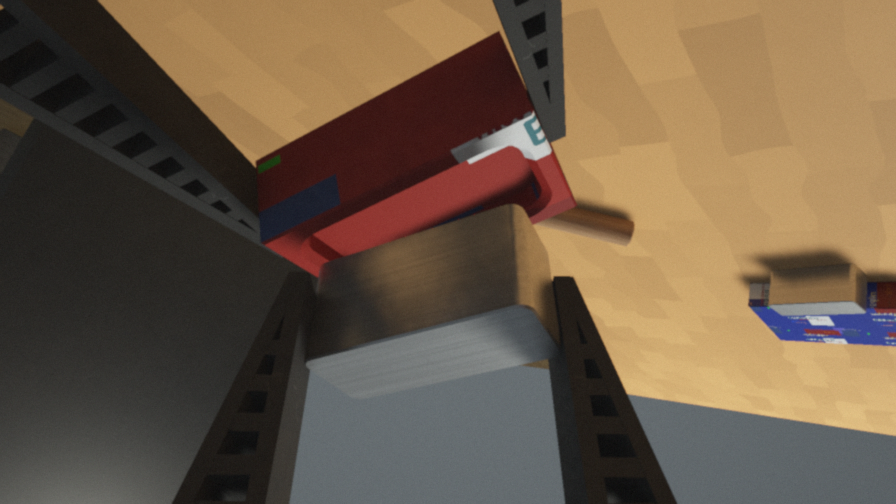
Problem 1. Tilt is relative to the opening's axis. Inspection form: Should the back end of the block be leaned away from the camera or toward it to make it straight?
The back end should be leaned 8° away from the camera.
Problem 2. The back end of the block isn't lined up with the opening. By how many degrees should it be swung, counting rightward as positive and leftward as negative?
+12°
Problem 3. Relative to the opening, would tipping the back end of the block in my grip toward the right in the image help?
Yes
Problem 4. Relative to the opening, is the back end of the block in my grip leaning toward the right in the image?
No
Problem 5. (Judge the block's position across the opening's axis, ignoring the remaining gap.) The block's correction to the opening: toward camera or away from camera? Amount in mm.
Away from camera, 3.2 mm.
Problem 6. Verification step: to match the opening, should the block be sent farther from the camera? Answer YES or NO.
YES
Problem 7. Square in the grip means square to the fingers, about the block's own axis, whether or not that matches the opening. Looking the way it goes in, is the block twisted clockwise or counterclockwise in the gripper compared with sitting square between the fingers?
It's twisted counterclockwise in the gripper.
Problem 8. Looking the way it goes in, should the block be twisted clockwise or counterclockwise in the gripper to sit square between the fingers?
It should be twisted clockwise in the gripper.
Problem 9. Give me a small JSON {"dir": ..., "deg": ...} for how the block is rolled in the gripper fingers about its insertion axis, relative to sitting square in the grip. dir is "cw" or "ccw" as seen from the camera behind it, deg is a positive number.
{"dir": "ccw", "deg": 28}
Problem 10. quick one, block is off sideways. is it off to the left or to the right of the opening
to the left
